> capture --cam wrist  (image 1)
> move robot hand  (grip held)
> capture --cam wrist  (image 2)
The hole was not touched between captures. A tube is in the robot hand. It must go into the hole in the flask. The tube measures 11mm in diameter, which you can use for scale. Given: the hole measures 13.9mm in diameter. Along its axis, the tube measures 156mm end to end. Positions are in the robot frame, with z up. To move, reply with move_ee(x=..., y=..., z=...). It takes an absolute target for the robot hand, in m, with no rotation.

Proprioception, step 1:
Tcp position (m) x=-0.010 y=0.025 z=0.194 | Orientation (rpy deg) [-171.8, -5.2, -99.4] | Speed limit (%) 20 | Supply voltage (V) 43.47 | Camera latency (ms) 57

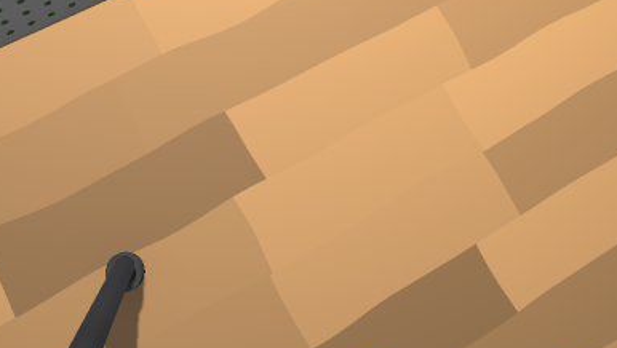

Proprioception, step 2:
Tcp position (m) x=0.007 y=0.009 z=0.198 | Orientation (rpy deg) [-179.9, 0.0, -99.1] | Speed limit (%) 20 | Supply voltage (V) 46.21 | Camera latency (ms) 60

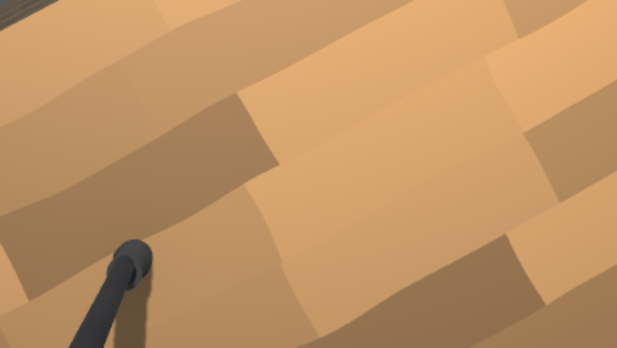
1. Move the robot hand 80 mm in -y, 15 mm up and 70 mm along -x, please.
move_ee(x=-0.063, y=-0.071, z=0.213)
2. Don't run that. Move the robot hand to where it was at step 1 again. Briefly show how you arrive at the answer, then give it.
Now at x=0.007 y=0.009 z=0.198
Move by x=-0.017 y=0.016 z=-0.004
x: 0.007 - 0.017 = -0.010
y: 0.009 + 0.016 = 0.025
z: 0.198 - 0.004 = 0.194
So: move_ee(x=-0.010, y=0.025, z=0.194)
